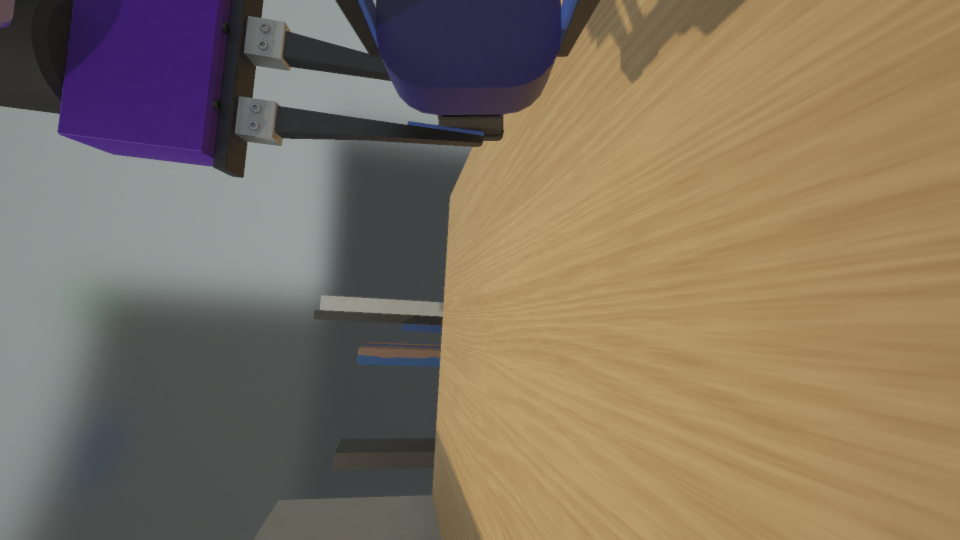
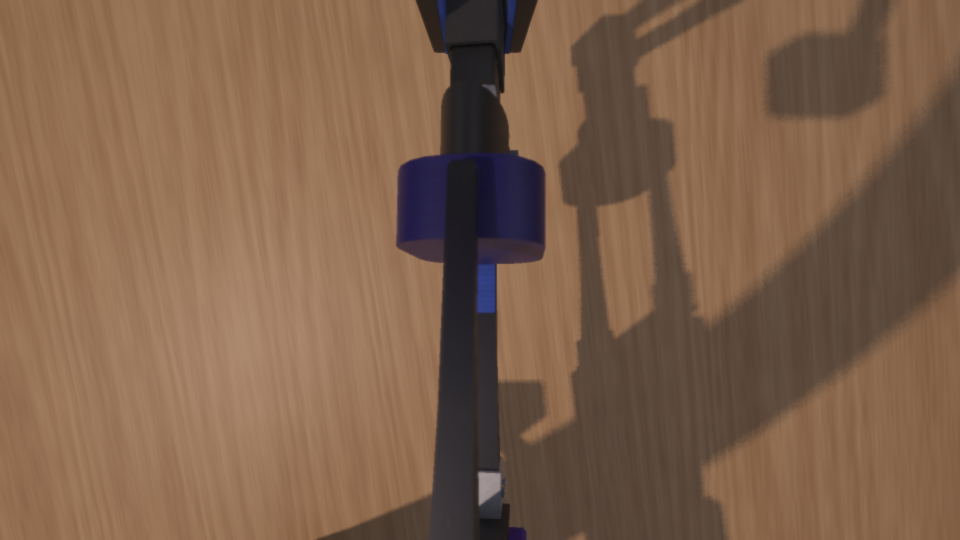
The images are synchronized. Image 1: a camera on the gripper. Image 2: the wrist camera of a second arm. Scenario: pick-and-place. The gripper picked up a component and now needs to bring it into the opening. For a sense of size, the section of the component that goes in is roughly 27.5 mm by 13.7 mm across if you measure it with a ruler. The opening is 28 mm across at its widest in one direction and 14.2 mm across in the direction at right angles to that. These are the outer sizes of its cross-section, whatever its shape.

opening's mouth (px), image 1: (470, 101)
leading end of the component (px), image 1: (470, 100)
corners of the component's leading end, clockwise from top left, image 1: (441, 87), (498, 86), (499, 114), (442, 115)
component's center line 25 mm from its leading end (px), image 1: (469, 75)
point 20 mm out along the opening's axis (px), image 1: (469, 81)
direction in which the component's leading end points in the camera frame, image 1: [-0.01, 0.01, 1.00]
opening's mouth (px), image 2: (477, 70)
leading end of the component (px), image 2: (477, 71)
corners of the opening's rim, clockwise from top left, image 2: (448, 45), (495, 42), (501, 91), (462, 93)
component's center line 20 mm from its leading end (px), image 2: (477, 128)
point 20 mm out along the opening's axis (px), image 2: (476, 128)
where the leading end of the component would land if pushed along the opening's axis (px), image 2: (477, 70)
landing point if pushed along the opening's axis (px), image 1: (470, 101)
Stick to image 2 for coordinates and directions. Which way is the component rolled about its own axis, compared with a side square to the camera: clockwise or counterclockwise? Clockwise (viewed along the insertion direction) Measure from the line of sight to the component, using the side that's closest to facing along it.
counterclockwise
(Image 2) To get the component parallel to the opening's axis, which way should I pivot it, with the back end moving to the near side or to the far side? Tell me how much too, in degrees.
0 deg
